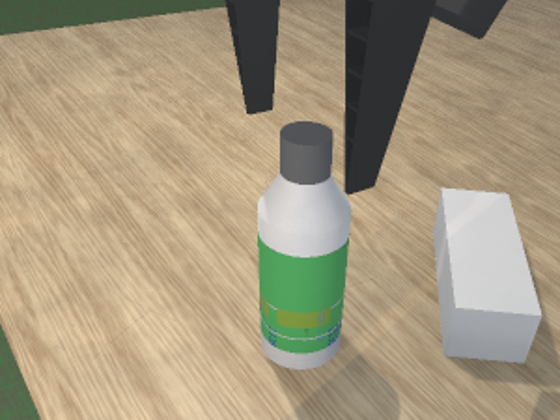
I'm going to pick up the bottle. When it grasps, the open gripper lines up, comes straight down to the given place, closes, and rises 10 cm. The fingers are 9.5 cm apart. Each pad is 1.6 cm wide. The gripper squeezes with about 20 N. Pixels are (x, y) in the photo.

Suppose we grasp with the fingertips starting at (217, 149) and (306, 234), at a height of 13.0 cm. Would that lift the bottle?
No.
